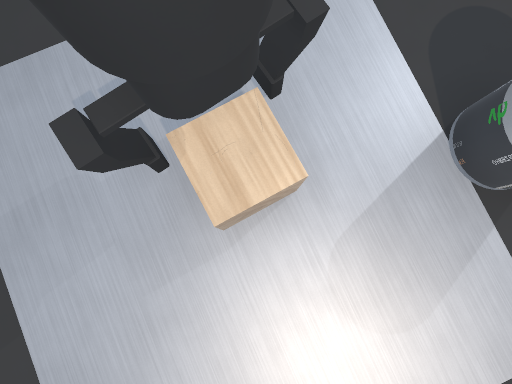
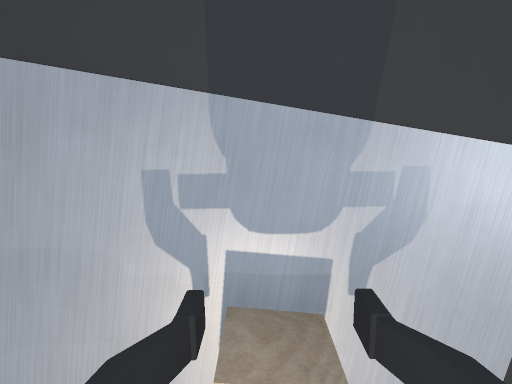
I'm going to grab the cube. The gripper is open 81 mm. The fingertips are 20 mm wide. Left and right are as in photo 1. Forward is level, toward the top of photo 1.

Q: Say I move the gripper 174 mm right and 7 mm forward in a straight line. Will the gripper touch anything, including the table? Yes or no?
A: Yes
